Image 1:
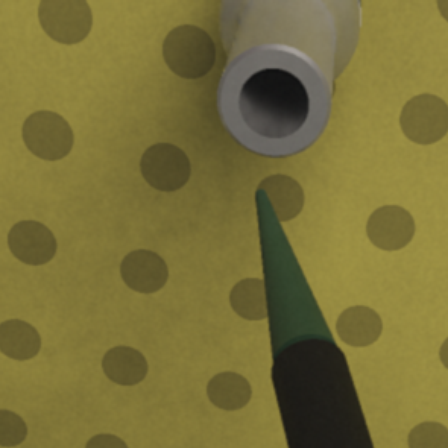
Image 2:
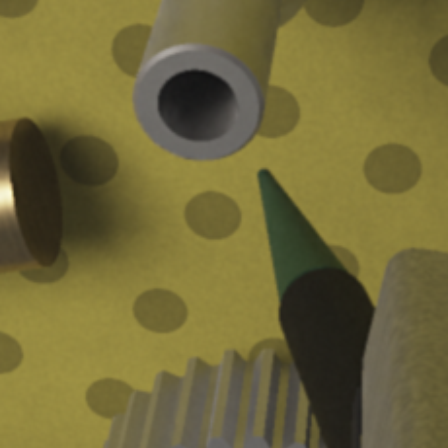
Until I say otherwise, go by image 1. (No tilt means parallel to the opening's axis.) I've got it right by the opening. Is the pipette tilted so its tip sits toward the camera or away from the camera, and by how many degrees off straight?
Tip toward the camera, 8.8°

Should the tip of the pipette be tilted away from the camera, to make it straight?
Yes

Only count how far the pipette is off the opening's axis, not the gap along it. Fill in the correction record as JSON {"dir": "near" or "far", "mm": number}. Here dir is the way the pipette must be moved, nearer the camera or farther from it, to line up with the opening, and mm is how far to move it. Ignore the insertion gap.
{"dir": "near", "mm": 6.3}

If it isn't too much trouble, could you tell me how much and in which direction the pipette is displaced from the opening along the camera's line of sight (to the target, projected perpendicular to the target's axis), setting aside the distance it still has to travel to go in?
6.3 mm away from the camera

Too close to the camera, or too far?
Too far.

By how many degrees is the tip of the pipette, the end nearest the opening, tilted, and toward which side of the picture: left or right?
14.0° to the left

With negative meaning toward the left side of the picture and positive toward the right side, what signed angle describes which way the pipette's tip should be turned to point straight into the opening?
+14.0°

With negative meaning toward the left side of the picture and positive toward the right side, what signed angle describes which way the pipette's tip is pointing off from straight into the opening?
-14.0°
